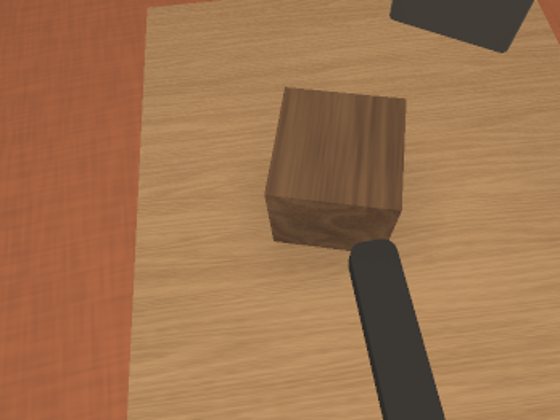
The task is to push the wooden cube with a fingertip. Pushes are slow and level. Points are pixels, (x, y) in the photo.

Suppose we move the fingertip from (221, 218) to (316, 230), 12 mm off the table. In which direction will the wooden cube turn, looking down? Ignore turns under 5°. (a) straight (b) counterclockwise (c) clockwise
b
